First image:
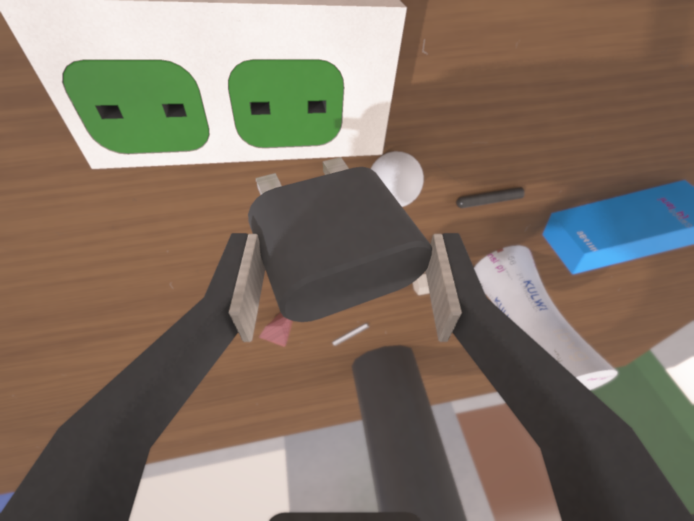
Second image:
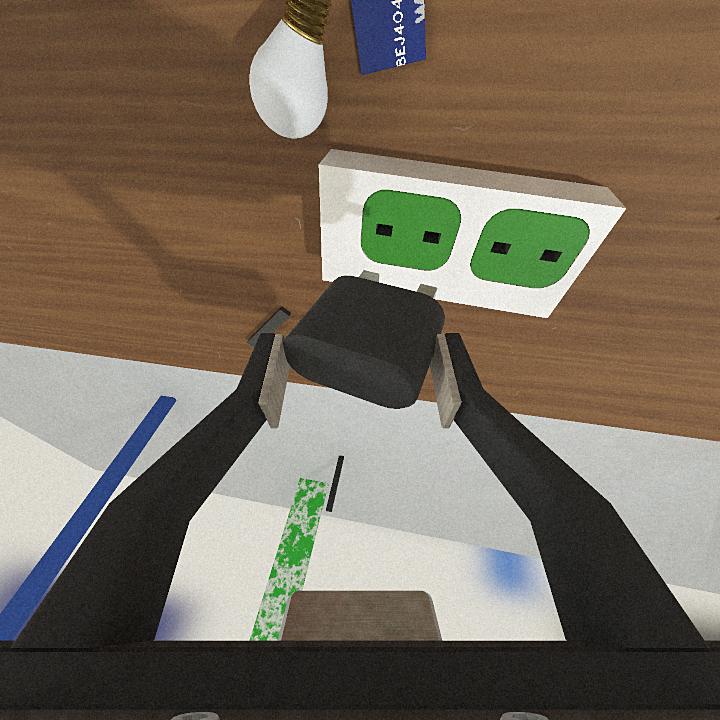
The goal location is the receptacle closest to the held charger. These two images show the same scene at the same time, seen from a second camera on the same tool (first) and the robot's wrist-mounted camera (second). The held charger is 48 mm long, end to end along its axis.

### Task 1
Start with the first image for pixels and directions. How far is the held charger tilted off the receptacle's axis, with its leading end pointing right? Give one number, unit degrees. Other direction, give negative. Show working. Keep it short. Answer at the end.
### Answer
Leading end at (299, 171)
30 mm back along its center line: (334, 234)
If it were straight, that would be at (311, 238)
The difference has a component of 23.7 px right
At about 3.69 px/mm, that's 23.7 / 3.69 = 6.4 mm
Its tail end leans asin(6.4 / 30) = 12° that way, so its leading end points left
Answer: -12

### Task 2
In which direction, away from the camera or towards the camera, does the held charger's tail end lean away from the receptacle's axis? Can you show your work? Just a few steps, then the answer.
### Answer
Leading end at (299, 171)
30 mm back along its center line: (334, 234)
If it were straight, that would be at (311, 238)
The difference has a component of 2.0 px away from the camera
At about 2.55 px/mm, that's 2.0 / 2.55 = 0.8 mm
Its tail end leans asin(0.8 / 30) = 2° that way, so its leading end points towards the camera
Answer: Away

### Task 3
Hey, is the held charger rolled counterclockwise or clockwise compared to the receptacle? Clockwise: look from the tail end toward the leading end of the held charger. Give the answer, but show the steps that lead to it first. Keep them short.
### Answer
Across its leading end, its midline runs from (256, 182) to (340, 161)
Matched to the receptacle, that would run from (255, 179) to (340, 163)
So it's rolled about 4° counterclockwise
Answer: Counterclockwise

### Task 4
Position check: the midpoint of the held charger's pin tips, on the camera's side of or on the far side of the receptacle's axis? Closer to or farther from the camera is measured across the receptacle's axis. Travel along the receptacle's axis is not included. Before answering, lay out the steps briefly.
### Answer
The first image: leading end at (299, 171), receptacle at (289, 107)
The second image: leading end at (399, 282), receptacle at (407, 233)
Let g be the gap along the axis, d the offset away from the first image's camera, and s the offset to the right in the first image
s ≈ -0.1 mm
In the first image it looks 18.9 mm out along the axis: 0.45 g + 0.89 d = 18.9
In the second image it looks 16.8 mm out along the axis: 0.45 g - 0.89 d + 0.08 s = 16.8
Solving: g = 39.7 mm, d = 1.2 mm
Answer: Far side
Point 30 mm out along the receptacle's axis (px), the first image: (296, 150)
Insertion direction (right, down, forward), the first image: [-0.18, -0.76, 0.62]
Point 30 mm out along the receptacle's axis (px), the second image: (401, 270)
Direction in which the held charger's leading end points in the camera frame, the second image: [0.39, -0.69, 0.61]
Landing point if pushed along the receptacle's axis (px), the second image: (408, 231)
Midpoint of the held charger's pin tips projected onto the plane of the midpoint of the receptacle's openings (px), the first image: (289, 110)

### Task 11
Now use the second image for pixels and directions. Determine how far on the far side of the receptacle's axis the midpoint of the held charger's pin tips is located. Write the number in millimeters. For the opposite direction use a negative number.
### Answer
-1.1

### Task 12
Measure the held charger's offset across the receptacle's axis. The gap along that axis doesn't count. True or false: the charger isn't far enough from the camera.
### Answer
True

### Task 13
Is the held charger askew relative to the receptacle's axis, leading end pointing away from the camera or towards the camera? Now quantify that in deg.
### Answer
0 degrees
